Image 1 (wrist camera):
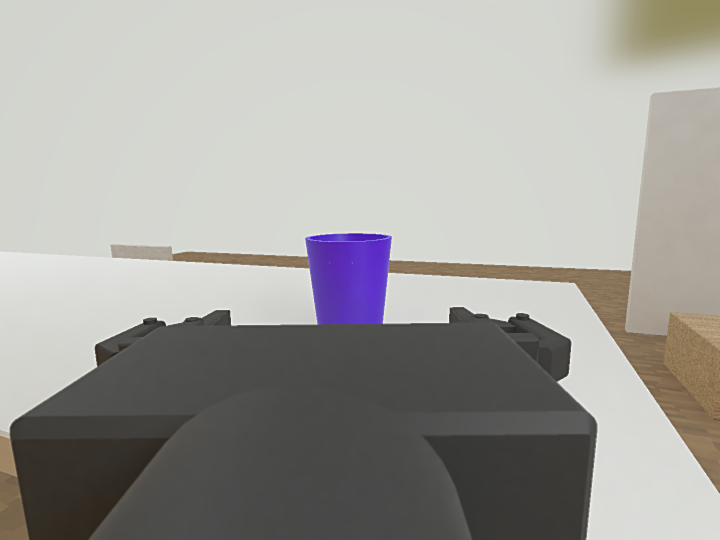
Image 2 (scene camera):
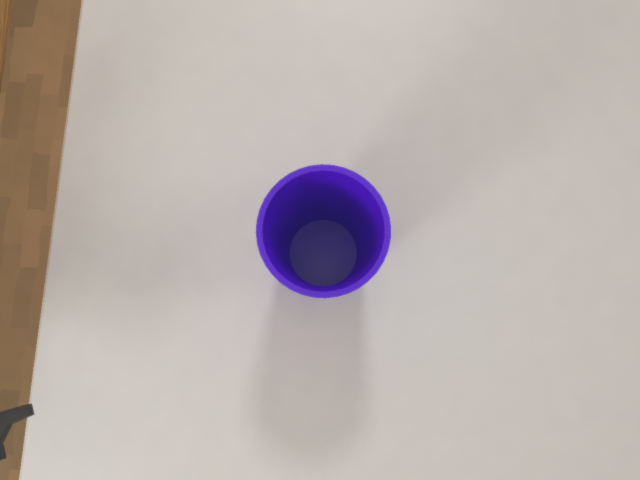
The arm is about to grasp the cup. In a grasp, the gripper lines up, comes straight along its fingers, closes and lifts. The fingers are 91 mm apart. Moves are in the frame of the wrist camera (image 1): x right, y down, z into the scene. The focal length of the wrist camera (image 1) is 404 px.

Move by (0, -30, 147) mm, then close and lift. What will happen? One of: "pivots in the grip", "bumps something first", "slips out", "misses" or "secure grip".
slips out
